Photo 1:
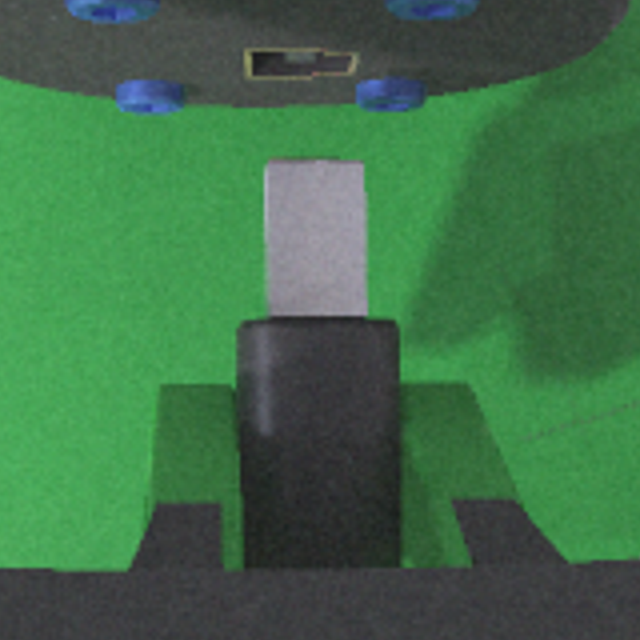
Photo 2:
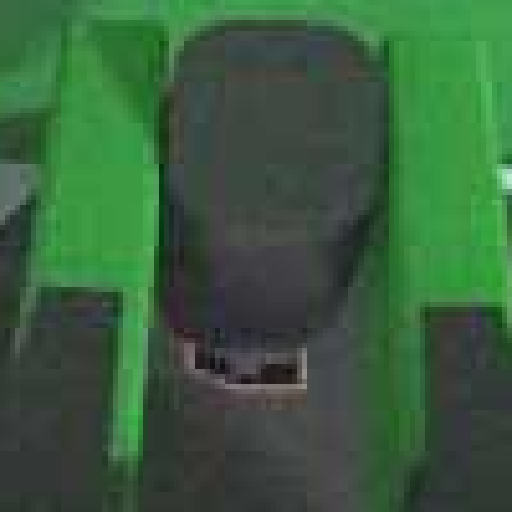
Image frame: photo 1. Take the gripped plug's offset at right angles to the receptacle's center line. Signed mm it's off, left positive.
-0.9 mm
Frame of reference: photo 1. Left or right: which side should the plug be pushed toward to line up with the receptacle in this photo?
left
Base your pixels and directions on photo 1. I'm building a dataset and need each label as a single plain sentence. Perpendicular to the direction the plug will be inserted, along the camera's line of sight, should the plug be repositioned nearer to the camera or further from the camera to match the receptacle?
It should be repositioned further from the camera.
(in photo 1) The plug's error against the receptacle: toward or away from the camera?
Toward
